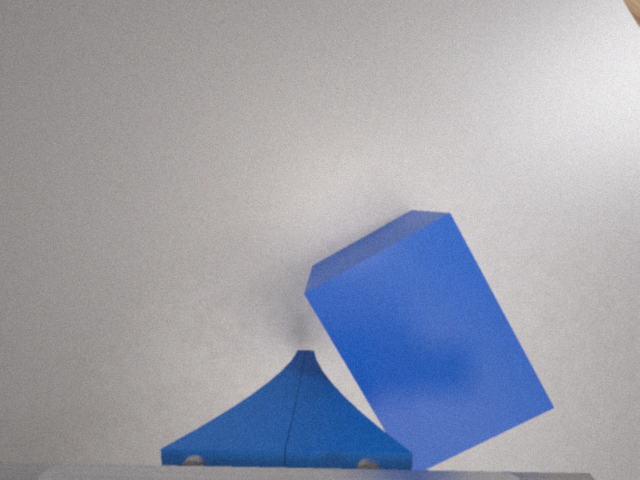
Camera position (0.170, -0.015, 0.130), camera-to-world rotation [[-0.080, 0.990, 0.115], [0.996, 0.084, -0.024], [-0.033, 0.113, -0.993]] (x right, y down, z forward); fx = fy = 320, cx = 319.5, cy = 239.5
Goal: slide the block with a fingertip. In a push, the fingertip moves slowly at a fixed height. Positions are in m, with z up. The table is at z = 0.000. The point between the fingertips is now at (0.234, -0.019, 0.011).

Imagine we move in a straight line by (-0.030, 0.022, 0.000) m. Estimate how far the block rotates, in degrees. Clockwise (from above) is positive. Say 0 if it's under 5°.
30
